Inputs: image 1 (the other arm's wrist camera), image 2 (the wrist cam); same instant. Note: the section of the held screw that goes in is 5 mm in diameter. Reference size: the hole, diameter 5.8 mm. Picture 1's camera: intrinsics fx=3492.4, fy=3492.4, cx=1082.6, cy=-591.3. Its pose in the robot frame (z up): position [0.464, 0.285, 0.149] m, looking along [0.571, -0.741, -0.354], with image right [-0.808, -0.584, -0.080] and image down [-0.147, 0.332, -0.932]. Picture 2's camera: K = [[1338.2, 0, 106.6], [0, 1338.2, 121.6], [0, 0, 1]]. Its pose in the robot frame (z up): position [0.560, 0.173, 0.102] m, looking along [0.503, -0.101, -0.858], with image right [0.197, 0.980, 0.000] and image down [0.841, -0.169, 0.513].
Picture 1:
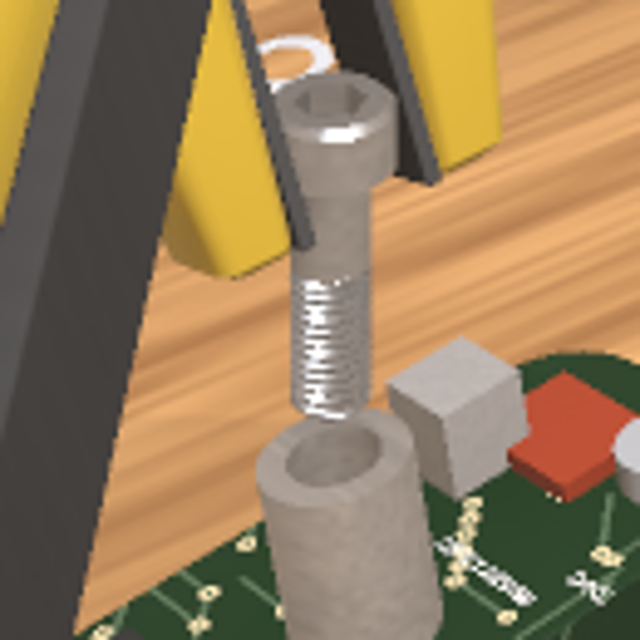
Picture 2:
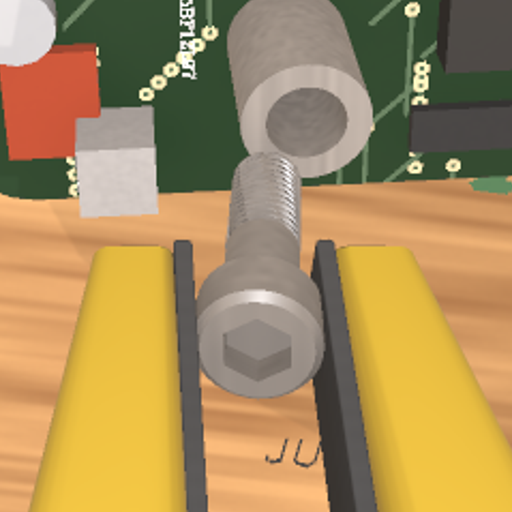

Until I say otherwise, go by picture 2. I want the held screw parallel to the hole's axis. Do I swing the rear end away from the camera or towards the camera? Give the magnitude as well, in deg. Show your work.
If it were straight, the held screw would be seen about 34° from end-on
It's seen about 29° from end-on
Its rear end leans 34 - 29 = 5° towards the camera, so its tip points away from the camera
Answer: Away, 5°

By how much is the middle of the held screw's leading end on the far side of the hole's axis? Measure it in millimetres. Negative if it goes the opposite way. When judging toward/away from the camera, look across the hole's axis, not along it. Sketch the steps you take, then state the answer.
Picture 2: tip at (266, 180), hole at (306, 122)
Picture 1: tip at (330, 397), hole at (334, 456)
Let g be the gap along the axis, d the offset away from picture 2's camera, and s the offset to the right in picture 2
s ≈ -3.6 mm
In picture 2 it looks 3.3 mm out along the axis: 0.53 g + 0.85 d + 0.03 s = 3.3
In picture 1 it looks 3.4 mm out along the axis: 0.82 g + 0.45 d - 0.37 s = 3.4
Solving: g = 0.5 mm, d = 3.7 mm
Answer: +3.7

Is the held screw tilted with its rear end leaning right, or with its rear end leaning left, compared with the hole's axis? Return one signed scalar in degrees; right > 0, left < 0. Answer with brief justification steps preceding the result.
Tip at (266, 180)
20 mm back along its center line: (257, 344)
If it were straight, that would be at (301, 366)
The difference has a component of 37.7 px left
At about 17.04 px/mm, that's 37.7 / 17.04 = 2.2 mm
Its rear end leans asin(2.2 / 20) = 6° that way, so its tip points right
Answer: -6

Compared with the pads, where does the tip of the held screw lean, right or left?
Right
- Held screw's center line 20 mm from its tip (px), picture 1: (330, 109)
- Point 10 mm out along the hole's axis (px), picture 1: (307, 315)
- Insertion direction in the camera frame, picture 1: [0.08, 0.93, 0.35]
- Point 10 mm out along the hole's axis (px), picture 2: (326, 203)
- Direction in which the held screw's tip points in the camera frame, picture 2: [0.13, -0.44, 0.89]
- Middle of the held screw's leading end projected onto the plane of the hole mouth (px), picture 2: (266, 176)
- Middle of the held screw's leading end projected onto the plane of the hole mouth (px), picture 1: (332, 404)

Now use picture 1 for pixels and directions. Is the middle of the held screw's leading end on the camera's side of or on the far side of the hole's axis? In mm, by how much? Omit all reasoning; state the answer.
Far side, 5.2 mm
